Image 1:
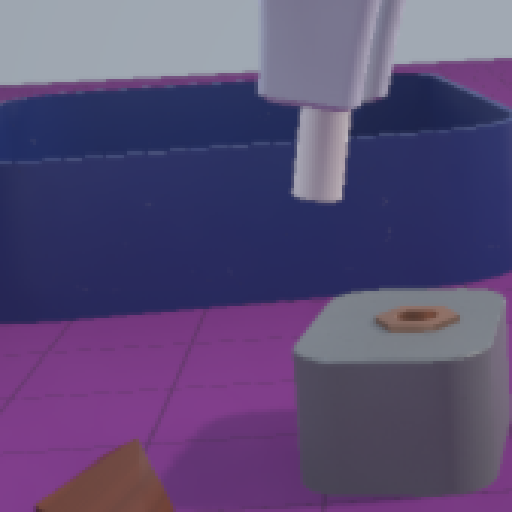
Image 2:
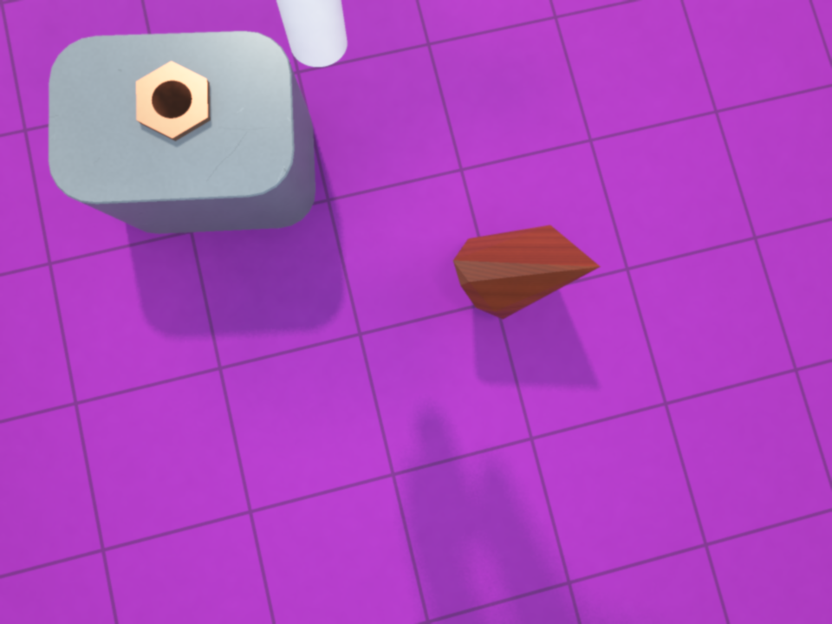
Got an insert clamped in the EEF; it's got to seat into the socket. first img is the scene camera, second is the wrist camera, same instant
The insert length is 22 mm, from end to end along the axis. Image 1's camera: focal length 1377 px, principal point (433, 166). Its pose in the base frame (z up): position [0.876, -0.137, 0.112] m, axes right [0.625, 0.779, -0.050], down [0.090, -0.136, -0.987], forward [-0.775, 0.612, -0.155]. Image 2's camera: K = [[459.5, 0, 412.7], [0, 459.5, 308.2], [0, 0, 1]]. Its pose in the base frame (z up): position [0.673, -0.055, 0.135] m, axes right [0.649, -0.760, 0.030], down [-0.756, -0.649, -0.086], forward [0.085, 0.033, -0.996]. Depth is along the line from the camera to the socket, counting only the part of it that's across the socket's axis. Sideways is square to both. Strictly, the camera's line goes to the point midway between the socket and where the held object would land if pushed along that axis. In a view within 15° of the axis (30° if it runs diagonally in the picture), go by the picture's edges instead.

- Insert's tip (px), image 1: (317, 195)
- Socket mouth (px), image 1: (417, 315)
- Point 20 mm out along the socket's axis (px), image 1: (411, 208)
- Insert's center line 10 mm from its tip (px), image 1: (323, 133)
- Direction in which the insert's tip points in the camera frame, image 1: [-0.12, 0.98, 0.18]
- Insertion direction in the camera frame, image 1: [0.05, 0.99, 0.16]
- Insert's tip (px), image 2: (318, 43)
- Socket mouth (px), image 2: (171, 99)
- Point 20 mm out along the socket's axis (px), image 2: (107, 29)
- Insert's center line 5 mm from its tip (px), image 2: (311, 11)
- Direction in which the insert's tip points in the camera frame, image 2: [-0.02, 0.25, 0.97]
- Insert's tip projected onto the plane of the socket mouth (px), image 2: (344, 139)
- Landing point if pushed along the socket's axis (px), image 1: (328, 372)
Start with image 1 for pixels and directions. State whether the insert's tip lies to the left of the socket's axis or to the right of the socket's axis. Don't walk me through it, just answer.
Left
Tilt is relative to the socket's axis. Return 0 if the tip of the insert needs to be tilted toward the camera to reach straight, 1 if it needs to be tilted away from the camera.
0
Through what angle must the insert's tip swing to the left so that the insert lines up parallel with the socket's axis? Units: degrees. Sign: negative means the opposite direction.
-9
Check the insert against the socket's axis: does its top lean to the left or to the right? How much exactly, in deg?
Right, 9°
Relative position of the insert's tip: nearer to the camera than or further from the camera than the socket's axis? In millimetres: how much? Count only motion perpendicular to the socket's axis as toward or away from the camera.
Nearer, 31.1 mm
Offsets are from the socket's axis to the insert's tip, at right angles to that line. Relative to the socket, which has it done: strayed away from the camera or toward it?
toward
